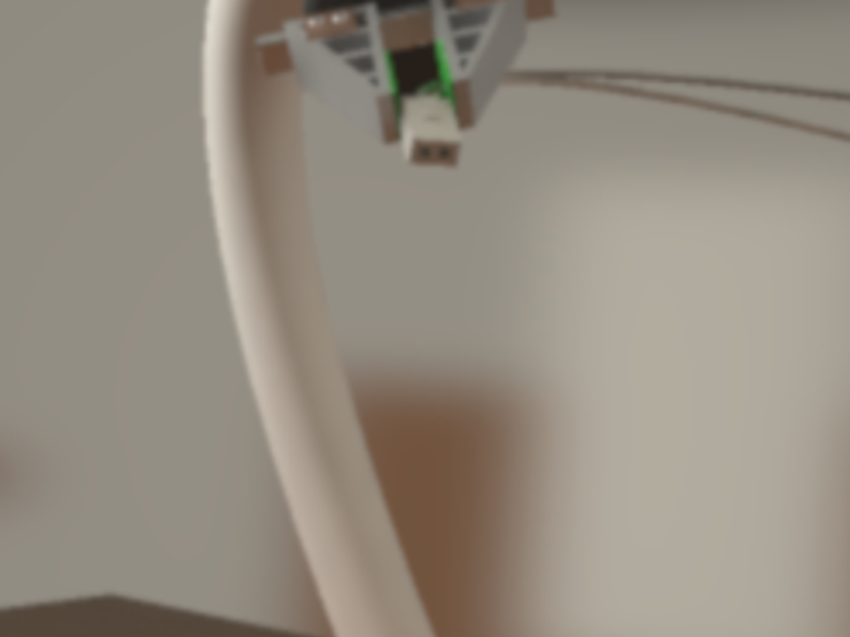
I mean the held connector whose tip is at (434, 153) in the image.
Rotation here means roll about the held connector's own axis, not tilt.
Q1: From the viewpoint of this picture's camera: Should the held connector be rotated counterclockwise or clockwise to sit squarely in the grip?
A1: Counterclockwise
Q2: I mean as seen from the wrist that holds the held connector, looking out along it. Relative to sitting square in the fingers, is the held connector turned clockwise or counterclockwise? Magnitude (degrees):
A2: Counterclockwise, 17°
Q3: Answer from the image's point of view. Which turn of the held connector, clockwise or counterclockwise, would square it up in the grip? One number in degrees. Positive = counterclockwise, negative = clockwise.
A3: 17
